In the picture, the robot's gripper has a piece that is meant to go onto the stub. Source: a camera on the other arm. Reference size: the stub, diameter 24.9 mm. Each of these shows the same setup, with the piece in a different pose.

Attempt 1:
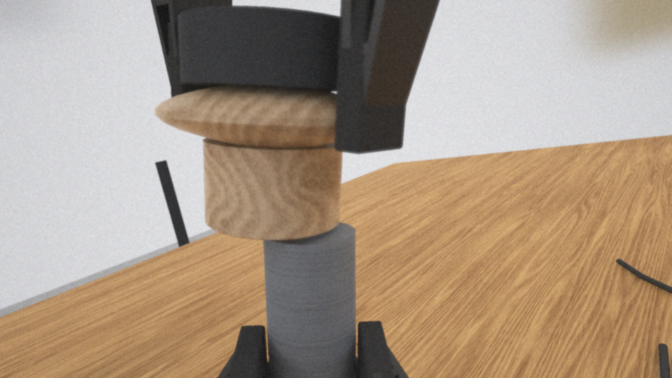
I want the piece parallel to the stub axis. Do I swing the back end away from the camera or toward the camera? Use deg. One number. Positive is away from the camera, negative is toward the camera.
3
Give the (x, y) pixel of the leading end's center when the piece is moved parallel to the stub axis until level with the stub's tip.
[274, 228]

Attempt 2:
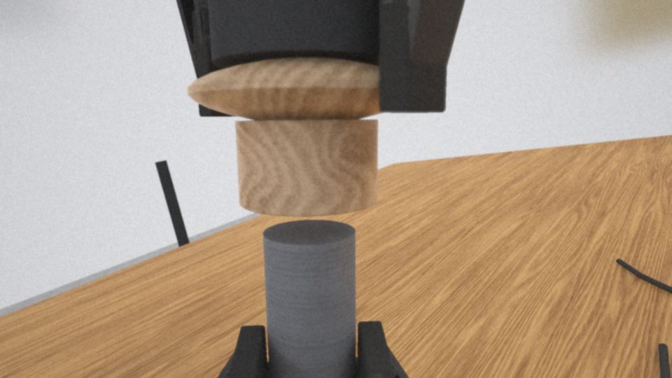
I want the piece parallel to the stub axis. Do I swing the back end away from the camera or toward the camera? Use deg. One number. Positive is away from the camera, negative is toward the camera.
0
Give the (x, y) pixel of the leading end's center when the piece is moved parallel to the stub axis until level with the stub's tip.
[309, 230]

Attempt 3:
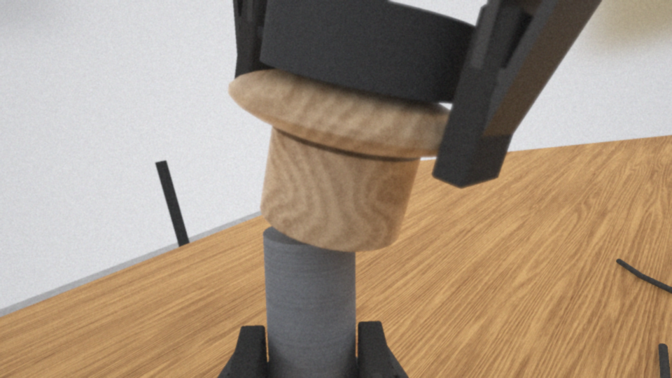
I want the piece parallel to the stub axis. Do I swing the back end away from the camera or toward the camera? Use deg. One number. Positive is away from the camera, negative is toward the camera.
11
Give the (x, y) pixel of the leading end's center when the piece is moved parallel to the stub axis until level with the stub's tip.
[330, 234]

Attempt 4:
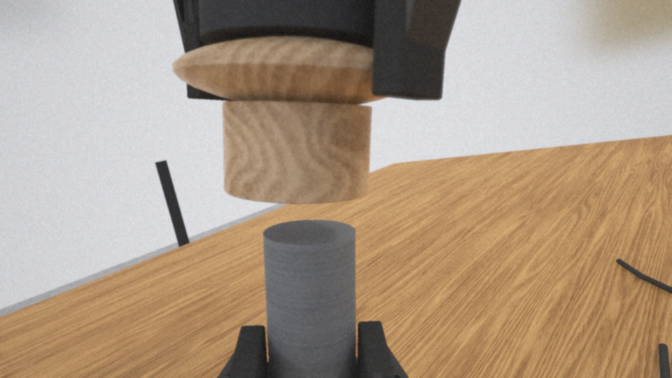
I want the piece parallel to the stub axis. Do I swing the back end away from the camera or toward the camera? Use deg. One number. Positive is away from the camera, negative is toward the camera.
0
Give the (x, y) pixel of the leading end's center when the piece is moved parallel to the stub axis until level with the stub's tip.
[298, 234]

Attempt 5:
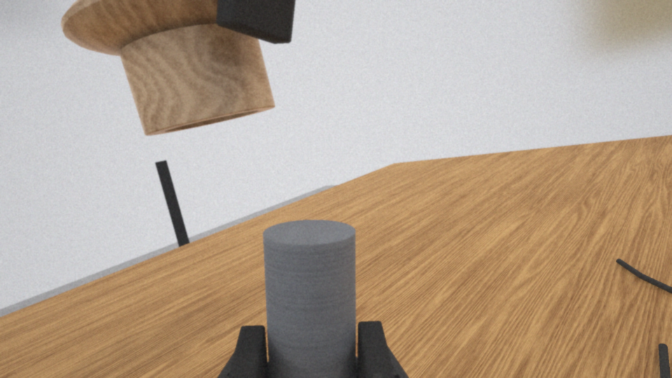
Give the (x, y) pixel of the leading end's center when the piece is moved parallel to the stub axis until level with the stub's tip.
[219, 222]

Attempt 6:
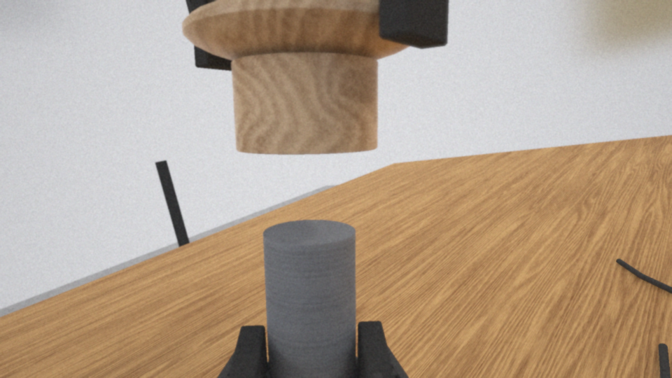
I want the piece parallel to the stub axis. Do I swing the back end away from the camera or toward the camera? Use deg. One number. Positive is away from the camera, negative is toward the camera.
0
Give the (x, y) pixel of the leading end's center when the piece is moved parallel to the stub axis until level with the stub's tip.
[309, 230]

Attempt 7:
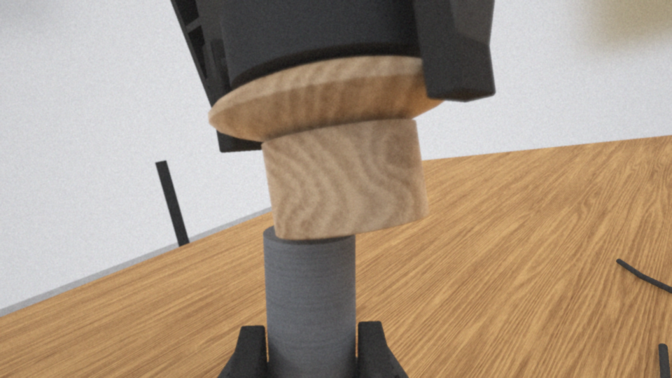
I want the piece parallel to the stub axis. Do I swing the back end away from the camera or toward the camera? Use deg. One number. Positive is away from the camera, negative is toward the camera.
-8
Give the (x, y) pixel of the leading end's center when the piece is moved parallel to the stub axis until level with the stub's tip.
[352, 244]

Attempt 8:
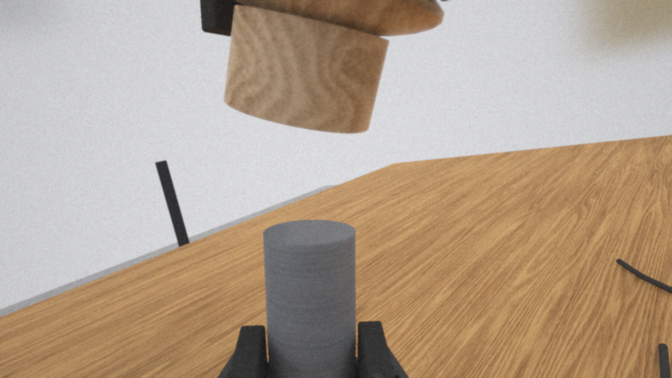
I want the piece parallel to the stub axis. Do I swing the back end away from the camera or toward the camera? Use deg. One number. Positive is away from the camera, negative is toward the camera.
10
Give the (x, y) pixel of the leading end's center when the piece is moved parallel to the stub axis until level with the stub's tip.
[301, 233]
